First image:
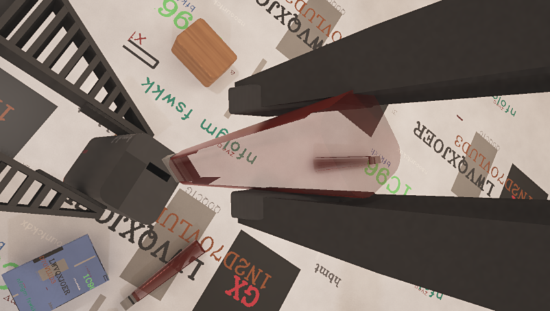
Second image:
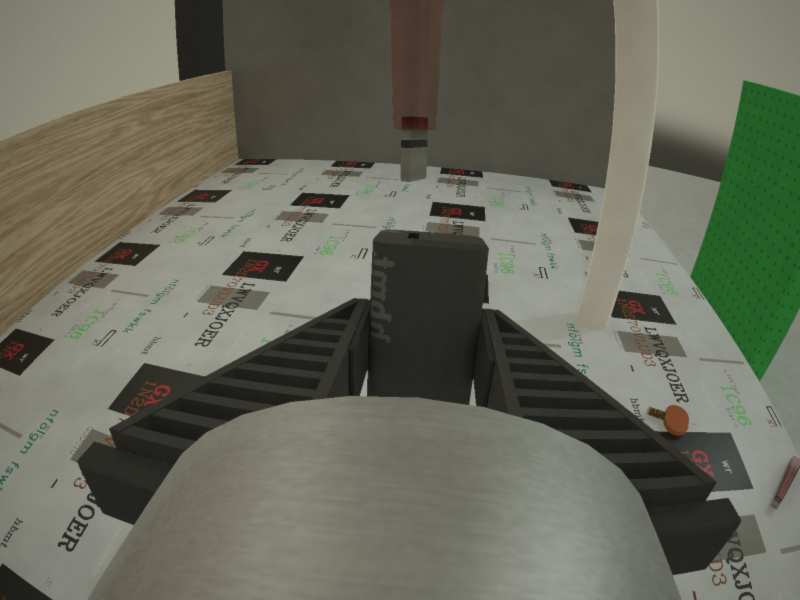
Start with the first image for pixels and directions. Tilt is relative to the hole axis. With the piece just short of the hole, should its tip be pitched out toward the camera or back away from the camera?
Out toward the camera
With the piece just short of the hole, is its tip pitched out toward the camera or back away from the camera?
Back away from the camera
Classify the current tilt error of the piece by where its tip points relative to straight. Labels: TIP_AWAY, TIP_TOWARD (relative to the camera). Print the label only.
TIP_AWAY
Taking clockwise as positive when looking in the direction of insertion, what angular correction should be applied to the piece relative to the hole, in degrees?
-24.8°
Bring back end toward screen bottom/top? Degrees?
Toward screen bottom, 4.4°
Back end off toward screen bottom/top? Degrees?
Toward screen top, 4.4°
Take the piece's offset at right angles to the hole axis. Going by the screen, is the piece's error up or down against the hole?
The error is up on the screen.
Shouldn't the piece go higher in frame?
No
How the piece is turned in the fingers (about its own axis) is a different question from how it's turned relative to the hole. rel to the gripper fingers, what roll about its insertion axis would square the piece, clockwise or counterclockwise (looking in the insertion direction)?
clockwise
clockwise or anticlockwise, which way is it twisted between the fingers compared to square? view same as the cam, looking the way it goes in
anticlockwise
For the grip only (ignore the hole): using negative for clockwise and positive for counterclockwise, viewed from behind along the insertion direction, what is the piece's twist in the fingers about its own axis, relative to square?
30.9°
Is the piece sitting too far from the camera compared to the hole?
No
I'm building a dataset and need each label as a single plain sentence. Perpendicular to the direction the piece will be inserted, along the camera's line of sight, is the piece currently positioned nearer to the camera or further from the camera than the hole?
It is positioned nearer to the camera.
